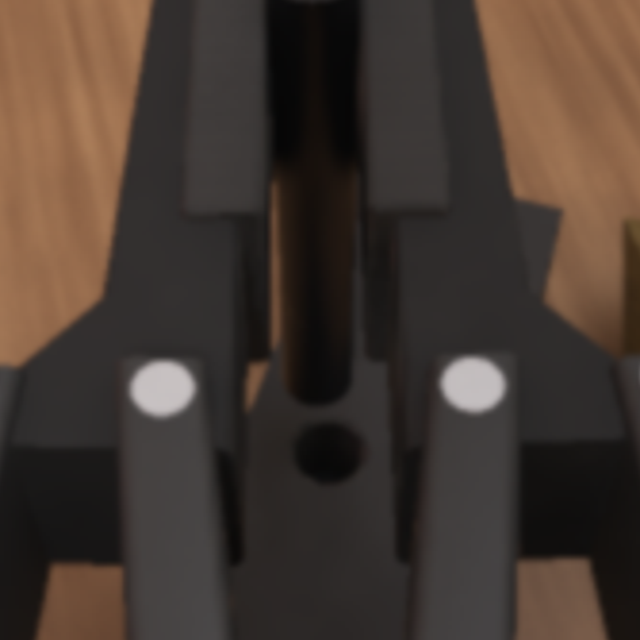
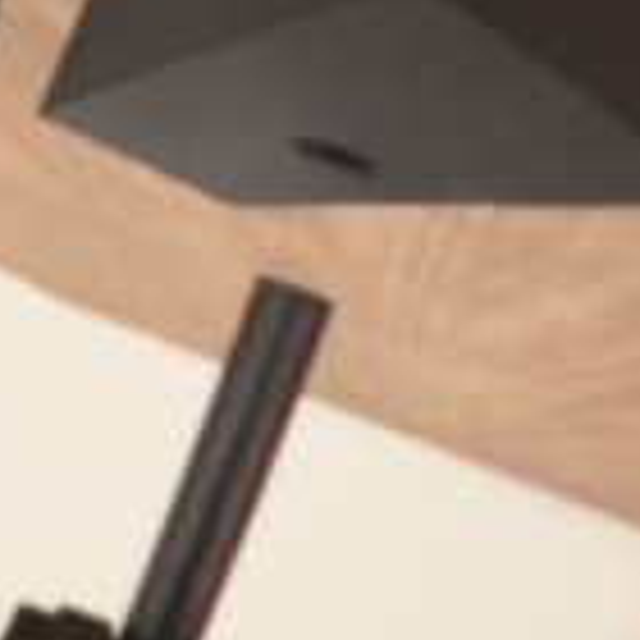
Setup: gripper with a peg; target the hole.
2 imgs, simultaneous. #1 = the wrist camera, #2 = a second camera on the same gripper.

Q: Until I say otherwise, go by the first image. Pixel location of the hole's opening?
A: [328, 450]
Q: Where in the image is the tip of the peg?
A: [317, 377]
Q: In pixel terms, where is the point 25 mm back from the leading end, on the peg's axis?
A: [316, 254]
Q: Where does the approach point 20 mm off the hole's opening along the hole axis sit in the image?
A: [331, 369]
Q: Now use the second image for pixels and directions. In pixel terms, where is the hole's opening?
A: [334, 159]
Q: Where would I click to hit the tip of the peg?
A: [296, 289]
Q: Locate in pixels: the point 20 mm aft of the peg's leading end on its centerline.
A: [227, 471]
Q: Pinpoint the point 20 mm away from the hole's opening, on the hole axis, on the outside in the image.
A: [265, 342]
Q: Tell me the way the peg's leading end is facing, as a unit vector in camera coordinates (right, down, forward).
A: [0.36, -0.93, 0.00]
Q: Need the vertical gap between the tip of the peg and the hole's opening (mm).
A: 14 mm
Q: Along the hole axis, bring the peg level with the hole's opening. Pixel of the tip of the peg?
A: [341, 169]
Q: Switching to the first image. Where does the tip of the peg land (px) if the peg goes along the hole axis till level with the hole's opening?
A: [316, 431]
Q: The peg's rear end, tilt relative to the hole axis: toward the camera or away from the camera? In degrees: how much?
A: away, 1.3 degrees
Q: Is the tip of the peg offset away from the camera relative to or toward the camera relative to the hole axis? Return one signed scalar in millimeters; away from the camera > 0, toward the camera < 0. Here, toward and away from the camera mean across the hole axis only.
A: 3
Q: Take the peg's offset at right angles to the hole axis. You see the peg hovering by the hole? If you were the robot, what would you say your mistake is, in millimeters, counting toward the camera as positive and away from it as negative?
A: -3 mm
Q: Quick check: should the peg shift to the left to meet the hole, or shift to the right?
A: It should shift to the right.
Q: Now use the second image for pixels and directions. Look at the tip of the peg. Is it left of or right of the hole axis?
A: right
